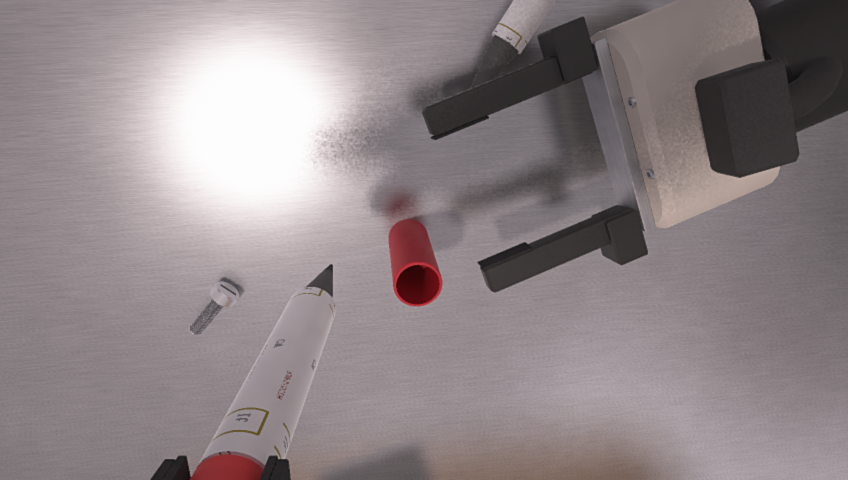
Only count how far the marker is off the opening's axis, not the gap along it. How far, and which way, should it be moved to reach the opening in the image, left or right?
40.3 mm right

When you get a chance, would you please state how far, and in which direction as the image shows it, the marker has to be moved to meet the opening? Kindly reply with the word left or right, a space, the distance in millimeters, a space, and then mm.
right 40.3 mm

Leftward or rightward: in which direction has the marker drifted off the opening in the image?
Leftward

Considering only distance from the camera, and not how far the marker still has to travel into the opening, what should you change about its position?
Move it farther from the camera

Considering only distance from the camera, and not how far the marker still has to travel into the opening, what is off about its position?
It is too close to the camera

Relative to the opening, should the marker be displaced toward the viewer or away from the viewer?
Away from the viewer

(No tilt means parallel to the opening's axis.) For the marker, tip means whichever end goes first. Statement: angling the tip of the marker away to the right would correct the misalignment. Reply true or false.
false

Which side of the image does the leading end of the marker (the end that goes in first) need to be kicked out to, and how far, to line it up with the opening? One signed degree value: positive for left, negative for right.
6°

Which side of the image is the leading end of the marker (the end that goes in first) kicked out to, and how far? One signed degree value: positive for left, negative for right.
-6°
